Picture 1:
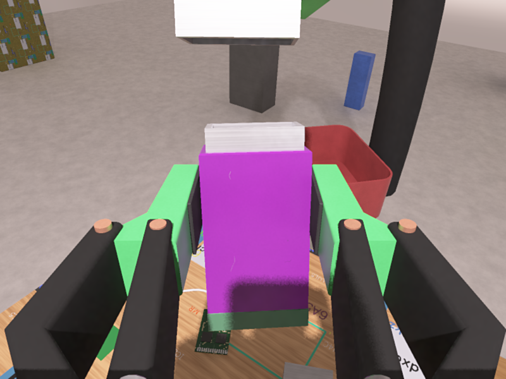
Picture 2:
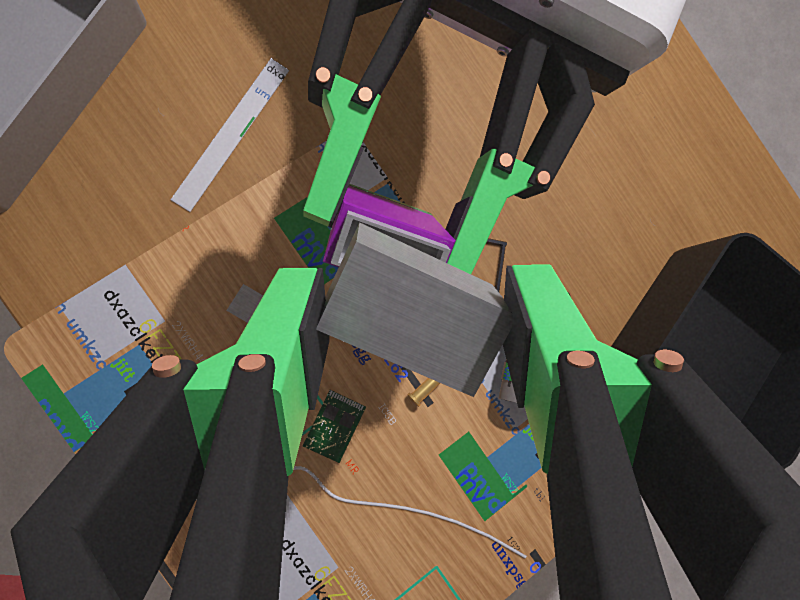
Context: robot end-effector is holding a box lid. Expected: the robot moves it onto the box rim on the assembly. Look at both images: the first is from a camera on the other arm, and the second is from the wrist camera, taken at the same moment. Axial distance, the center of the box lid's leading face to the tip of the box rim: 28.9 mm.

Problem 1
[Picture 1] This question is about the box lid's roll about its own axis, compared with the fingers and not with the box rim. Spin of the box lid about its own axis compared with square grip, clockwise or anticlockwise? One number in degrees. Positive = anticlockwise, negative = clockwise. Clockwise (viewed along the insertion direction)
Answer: -27
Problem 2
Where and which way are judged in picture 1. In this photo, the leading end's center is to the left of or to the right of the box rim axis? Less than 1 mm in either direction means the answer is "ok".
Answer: left
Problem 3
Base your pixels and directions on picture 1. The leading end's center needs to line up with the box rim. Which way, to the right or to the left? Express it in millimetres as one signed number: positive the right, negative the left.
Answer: 4.3
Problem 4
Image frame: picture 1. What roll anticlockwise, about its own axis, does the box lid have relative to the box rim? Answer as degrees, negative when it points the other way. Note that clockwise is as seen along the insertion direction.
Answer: -6
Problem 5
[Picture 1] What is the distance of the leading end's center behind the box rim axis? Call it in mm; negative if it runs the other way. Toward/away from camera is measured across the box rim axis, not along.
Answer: 1.7
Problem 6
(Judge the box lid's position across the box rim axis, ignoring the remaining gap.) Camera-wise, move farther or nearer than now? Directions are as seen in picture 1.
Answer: Nearer
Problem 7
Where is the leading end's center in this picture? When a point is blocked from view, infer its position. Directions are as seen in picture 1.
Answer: (239, 41)
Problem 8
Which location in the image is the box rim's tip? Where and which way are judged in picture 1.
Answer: (253, 124)
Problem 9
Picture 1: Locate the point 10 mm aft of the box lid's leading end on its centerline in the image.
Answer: (239, 10)
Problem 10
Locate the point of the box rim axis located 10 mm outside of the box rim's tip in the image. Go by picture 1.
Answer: (253, 96)
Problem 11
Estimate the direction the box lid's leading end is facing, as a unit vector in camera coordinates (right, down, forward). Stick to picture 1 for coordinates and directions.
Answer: [-0.01, 0.96, 0.27]
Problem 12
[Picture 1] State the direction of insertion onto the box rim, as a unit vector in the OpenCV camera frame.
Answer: [0.02, 0.96, 0.27]
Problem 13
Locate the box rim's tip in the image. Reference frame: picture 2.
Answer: (391, 256)
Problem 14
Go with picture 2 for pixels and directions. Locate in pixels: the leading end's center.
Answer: (409, 289)
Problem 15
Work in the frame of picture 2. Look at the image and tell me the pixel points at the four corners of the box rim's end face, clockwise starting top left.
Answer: (347, 213), (450, 250), (432, 297), (330, 263)
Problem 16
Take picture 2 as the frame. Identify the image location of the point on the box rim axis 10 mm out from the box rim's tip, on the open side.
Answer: (392, 263)
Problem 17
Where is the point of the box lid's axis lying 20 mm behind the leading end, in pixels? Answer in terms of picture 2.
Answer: (414, 309)
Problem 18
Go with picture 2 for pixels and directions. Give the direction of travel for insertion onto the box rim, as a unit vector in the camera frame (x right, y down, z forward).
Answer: [-0.08, -0.27, 0.96]
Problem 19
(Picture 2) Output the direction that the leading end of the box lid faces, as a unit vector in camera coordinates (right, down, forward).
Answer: [-0.05, -0.26, 0.96]
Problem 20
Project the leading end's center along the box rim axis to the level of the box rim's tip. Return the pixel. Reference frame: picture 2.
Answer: (401, 266)
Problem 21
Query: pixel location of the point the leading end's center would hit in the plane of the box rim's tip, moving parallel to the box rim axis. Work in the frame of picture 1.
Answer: (241, 124)
